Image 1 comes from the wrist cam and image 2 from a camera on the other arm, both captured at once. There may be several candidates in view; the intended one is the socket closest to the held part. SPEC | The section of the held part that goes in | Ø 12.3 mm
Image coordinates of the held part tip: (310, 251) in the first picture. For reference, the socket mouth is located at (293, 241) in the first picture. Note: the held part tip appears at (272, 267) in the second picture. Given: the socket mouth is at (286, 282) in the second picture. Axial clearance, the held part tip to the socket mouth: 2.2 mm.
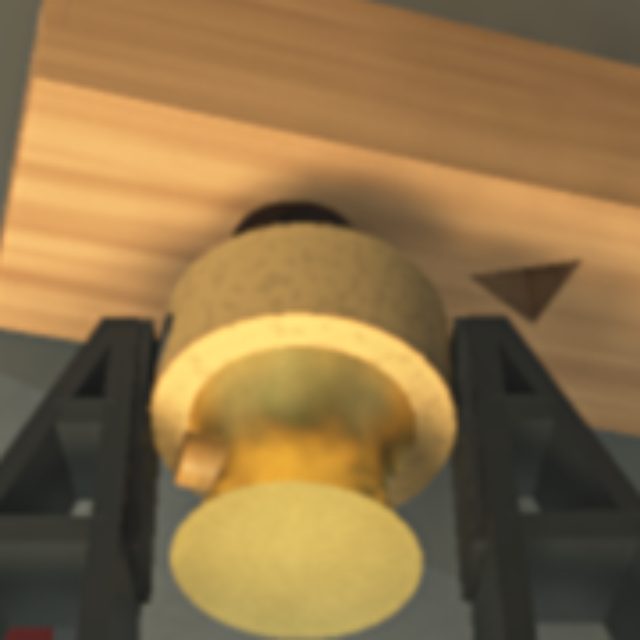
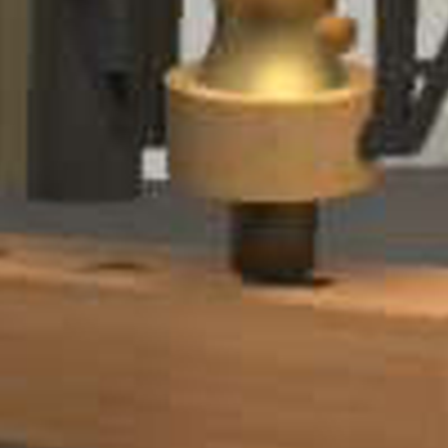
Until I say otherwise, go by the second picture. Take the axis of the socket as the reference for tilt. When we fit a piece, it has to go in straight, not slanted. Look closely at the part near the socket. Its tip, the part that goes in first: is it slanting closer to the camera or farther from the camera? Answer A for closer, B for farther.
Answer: B
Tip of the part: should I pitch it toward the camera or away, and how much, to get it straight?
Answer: Toward, 11.9°
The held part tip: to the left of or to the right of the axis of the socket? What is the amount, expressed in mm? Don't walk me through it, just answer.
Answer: Left, 2.0 mm
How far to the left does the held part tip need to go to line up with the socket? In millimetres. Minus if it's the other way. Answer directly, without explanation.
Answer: -2.0
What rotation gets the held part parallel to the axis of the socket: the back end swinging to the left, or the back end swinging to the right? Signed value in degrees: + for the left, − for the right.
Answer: -0.4
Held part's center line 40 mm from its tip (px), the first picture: (297, 528)
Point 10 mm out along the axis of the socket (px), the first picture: (293, 312)
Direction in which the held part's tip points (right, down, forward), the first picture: [0.03, -0.71, 0.71]
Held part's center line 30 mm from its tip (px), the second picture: (274, 59)
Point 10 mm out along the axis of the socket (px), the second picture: (288, 211)
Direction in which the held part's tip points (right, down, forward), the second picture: [-0.03, 0.97, 0.23]
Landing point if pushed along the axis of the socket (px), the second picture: (272, 282)
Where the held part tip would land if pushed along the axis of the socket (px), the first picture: (310, 237)
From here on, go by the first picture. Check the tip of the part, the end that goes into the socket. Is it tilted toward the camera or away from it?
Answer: Away from it
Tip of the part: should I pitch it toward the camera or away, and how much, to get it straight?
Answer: Toward, 11.7°
